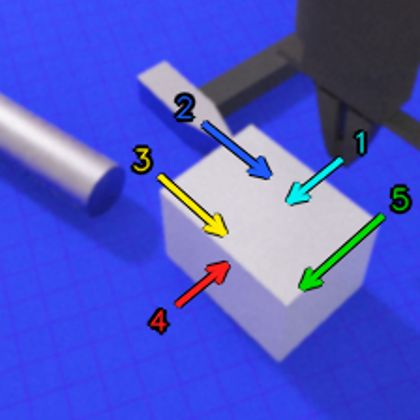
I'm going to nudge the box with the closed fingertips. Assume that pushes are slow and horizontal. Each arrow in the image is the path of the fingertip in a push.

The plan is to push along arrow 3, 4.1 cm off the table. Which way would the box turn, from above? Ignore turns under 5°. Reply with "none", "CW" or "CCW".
CCW
